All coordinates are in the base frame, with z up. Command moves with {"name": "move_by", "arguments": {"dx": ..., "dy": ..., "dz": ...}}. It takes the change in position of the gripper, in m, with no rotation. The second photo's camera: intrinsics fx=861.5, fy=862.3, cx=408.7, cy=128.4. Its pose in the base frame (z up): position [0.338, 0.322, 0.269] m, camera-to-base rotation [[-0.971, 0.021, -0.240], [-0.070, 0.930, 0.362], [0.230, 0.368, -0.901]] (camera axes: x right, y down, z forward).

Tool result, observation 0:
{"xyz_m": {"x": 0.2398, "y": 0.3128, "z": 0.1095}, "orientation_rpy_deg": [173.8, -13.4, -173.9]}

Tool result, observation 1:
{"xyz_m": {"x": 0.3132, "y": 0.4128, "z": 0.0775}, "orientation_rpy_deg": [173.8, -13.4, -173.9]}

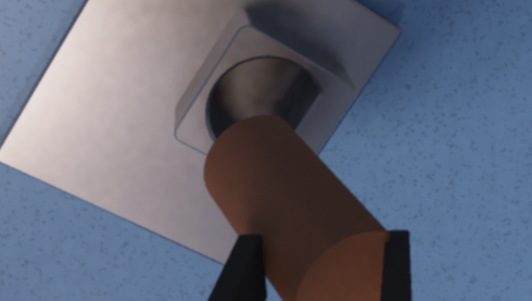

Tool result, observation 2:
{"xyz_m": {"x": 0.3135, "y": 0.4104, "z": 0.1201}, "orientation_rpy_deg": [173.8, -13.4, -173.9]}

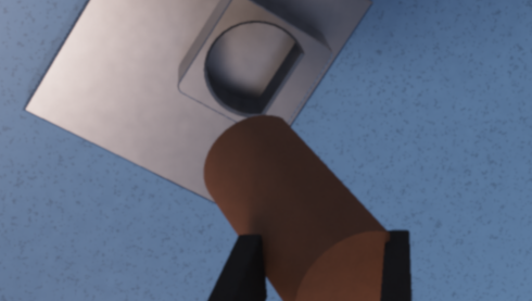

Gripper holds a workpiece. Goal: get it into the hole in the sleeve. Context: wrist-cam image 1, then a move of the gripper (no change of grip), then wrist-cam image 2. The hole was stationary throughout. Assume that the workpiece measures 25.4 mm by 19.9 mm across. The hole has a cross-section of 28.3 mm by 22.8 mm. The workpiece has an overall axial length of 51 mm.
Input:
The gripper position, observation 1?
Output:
{"x": 0.3132, "y": 0.4128, "z": 0.0775}
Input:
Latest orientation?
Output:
[173.8, -13.4, -173.9]
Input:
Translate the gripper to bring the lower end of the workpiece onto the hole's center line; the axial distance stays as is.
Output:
{"name": "move_by", "arguments": {"dx": -0.0041, "dy": -0.0044, "dz": 0.0000}}
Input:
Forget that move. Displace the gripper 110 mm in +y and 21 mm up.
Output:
{"name": "move_by", "arguments": {"dx": 0.0000, "dy": 0.1100, "dz": 0.0210}}
